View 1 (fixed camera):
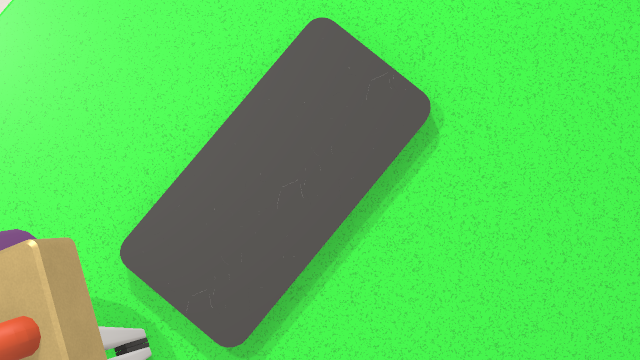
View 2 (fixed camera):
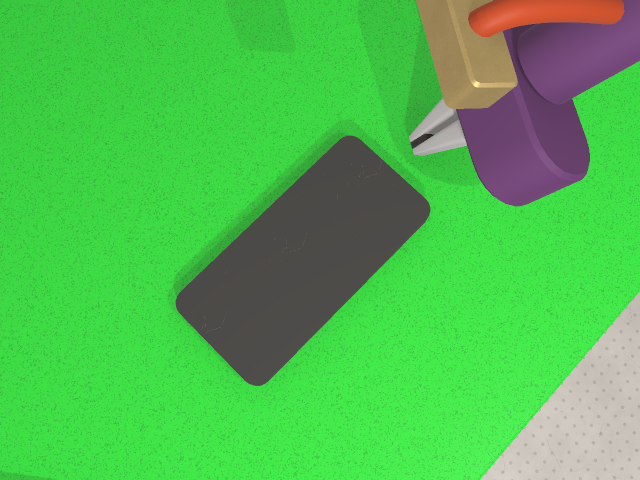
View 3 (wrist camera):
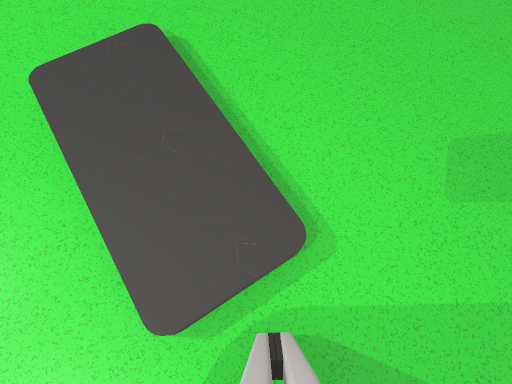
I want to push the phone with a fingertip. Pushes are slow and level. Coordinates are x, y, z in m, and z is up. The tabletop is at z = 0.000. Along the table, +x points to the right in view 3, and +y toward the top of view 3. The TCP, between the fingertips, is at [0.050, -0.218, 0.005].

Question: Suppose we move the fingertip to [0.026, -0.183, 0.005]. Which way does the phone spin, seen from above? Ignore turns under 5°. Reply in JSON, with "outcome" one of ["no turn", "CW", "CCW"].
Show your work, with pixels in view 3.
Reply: The push goes from [273, 341] to [220, 256].
In view 3, it goes mostly up.
The center of mass is at [156, 151].
The push's line passes through the center of mass.
Pushing up, through the center of mass, slides it with almost no turn.
Answer: {"outcome": "no turn"}
